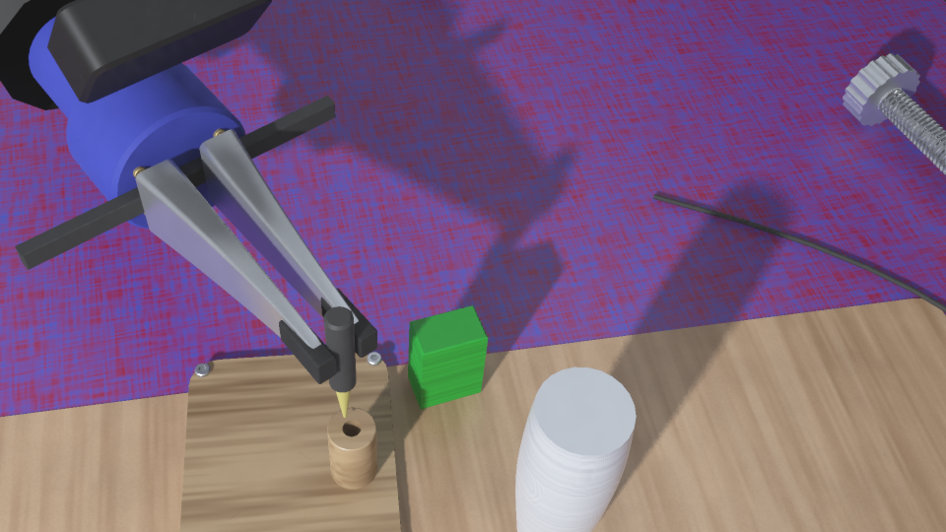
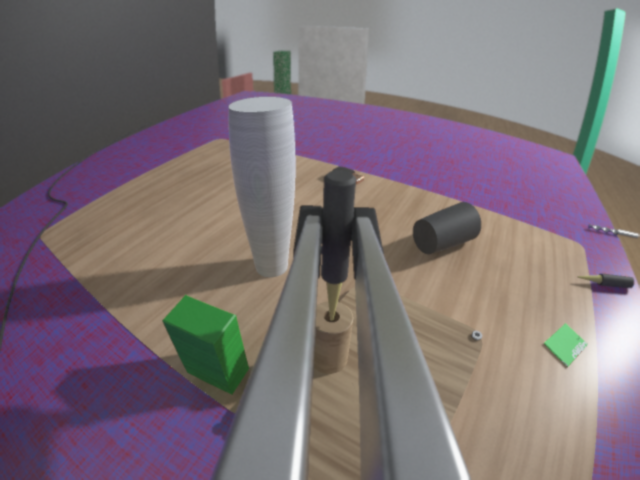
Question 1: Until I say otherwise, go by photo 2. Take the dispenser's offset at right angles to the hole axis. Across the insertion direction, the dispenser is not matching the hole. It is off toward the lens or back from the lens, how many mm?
Toward the lens, 4.3 mm.
